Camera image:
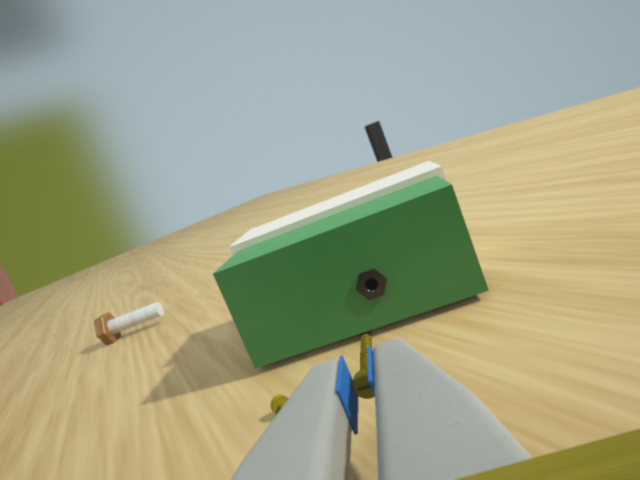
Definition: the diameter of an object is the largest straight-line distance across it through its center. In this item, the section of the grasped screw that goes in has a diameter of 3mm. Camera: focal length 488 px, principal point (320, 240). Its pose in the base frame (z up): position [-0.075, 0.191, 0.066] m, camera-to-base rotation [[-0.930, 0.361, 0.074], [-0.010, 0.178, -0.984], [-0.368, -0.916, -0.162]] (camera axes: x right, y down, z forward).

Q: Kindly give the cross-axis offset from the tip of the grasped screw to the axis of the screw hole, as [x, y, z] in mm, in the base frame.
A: [-1.9, 0.2, -0.2]
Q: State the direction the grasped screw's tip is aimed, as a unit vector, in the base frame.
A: [-0.08, -1.00, 0.00]
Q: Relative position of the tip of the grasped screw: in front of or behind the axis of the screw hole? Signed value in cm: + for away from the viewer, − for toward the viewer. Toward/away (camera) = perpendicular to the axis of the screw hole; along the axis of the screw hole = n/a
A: +0.05
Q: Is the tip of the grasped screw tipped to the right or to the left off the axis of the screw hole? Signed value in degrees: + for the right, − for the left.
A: 0
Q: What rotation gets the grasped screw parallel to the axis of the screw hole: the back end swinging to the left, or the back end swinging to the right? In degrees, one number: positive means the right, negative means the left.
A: 0
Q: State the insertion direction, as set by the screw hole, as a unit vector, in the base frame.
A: [-0.09, -1.00, 0.00]
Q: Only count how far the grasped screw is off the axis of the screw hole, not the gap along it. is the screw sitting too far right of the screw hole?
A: no
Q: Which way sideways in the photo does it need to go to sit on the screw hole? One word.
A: right
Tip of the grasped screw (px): (366, 339)
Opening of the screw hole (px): (371, 284)
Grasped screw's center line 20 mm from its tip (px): (366, 377)
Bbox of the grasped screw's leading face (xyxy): [360, 334, 371, 344]
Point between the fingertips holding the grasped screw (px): (363, 370)
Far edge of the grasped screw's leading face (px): (366, 344)
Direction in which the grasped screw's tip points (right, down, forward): [0.09, -0.21, 0.97]
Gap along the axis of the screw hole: 4.49 cm
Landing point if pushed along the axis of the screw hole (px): (365, 286)
